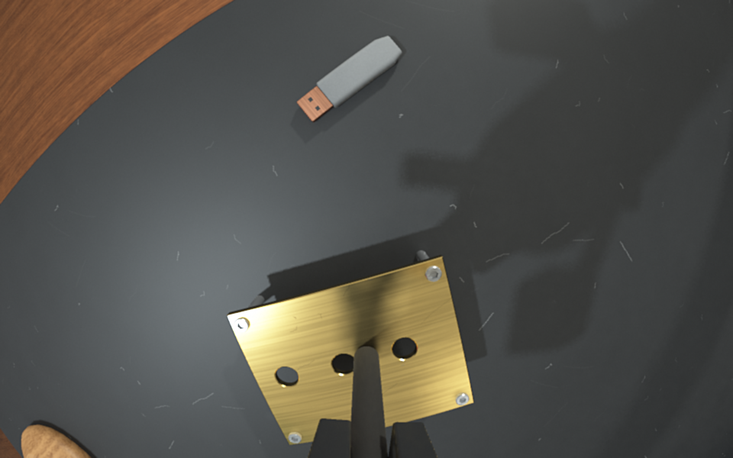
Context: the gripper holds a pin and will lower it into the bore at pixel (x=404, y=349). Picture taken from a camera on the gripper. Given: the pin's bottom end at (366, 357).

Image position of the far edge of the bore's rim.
(405, 359)

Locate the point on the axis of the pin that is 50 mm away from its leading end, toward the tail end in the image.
(367, 430)

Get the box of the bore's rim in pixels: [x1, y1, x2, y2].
[392, 338, 416, 359]

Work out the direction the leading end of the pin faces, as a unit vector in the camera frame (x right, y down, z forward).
[-0.01, -0.13, 0.99]

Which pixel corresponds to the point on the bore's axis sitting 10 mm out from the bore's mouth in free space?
(407, 360)

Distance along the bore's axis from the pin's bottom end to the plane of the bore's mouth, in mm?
2 mm

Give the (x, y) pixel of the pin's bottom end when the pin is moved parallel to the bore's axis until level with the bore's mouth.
(366, 355)

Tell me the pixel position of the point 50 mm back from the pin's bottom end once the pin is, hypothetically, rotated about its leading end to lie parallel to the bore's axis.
(369, 435)

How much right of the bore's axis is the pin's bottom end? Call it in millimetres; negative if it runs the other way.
-17

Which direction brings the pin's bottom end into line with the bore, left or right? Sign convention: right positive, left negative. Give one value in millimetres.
17

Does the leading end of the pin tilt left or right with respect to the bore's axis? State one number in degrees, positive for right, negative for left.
0

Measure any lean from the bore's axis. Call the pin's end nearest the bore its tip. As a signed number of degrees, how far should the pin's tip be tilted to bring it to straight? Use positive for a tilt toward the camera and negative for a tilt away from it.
+3°

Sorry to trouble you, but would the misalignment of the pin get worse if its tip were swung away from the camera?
Yes
